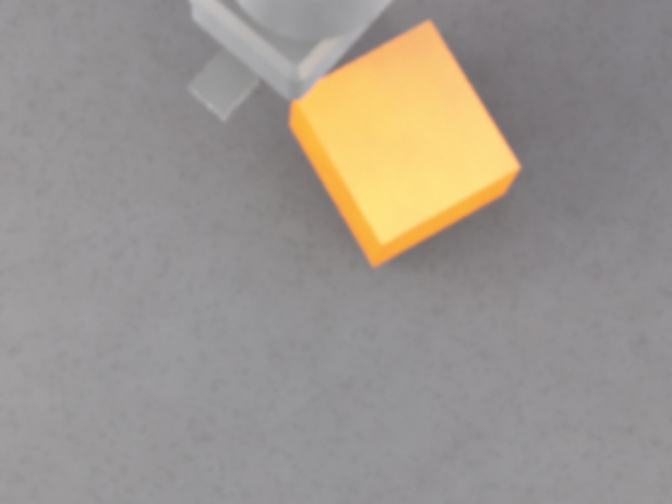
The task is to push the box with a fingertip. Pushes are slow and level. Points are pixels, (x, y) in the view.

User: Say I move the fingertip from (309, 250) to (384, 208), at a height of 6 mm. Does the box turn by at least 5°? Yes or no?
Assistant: Yes
